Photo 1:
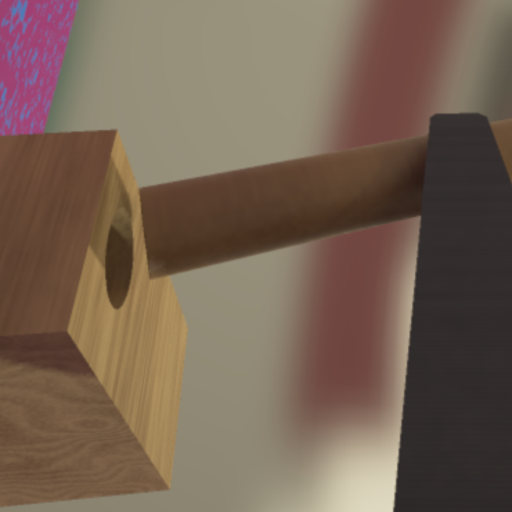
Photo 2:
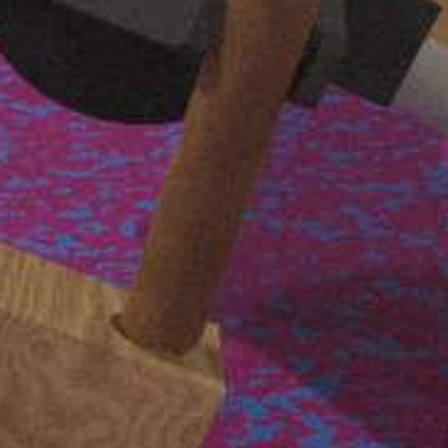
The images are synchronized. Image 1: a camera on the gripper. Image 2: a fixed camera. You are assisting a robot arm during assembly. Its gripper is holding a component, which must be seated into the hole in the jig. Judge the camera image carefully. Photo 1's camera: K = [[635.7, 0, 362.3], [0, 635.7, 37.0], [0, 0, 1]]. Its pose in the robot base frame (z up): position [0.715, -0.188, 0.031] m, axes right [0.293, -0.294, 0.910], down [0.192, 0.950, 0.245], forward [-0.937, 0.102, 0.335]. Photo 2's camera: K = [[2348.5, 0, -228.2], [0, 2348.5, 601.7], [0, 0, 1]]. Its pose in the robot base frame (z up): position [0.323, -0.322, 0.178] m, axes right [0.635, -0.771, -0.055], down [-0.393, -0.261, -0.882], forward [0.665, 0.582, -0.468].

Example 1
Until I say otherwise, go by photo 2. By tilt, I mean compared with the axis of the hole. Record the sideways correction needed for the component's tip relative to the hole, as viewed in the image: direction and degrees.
Left, 5.4°

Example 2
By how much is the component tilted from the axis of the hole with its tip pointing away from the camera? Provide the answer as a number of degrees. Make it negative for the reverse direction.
16.3

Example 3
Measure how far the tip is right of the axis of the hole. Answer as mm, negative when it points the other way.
1.3

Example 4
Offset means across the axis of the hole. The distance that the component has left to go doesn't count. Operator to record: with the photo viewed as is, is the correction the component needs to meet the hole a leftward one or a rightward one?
Leftward

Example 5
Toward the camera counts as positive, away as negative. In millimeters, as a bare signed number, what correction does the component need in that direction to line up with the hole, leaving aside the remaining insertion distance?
-2.9

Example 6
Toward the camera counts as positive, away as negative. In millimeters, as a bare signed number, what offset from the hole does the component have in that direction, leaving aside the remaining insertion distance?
2.9
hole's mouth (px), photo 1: (120,257)
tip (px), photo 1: (144,233)
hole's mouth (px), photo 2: (149,334)
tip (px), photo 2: (161,327)
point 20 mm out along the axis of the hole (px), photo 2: (201,222)
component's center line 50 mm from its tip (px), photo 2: (253,53)
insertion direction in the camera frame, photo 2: [-0.33, 0.81, 0.49]
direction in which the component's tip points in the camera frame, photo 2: [-0.15, 0.70, 0.70]
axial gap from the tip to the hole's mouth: 3.0 mm
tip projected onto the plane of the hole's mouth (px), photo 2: (153,343)
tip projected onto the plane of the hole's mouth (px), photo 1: (123,234)

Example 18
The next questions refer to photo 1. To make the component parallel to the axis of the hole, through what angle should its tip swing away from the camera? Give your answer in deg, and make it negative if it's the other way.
14.9
